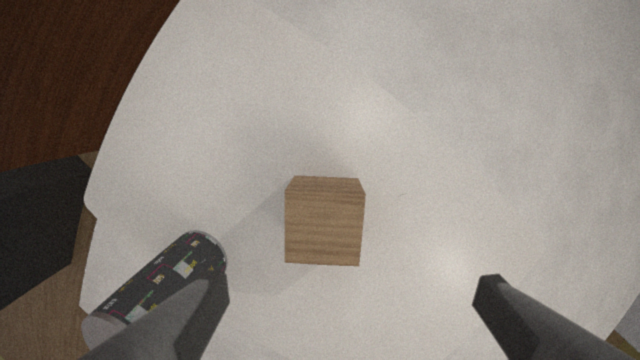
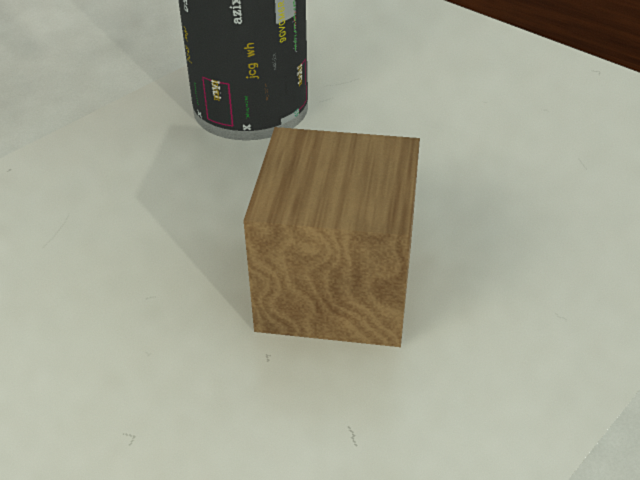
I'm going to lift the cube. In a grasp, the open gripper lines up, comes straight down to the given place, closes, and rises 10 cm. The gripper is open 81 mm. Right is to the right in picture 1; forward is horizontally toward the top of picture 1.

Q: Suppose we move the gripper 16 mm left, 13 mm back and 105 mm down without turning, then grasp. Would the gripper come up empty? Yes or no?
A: No

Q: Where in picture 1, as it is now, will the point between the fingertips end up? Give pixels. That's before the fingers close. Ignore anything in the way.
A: (318, 222)

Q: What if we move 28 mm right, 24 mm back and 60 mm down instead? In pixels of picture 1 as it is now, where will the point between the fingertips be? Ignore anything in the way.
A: (397, 269)

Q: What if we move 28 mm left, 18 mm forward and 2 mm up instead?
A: (259, 245)

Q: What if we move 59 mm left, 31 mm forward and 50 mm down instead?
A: (221, 168)

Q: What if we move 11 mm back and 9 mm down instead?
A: (353, 306)

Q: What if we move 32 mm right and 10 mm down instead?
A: (442, 275)

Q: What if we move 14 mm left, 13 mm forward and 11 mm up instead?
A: (306, 279)

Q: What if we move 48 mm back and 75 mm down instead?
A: (343, 291)
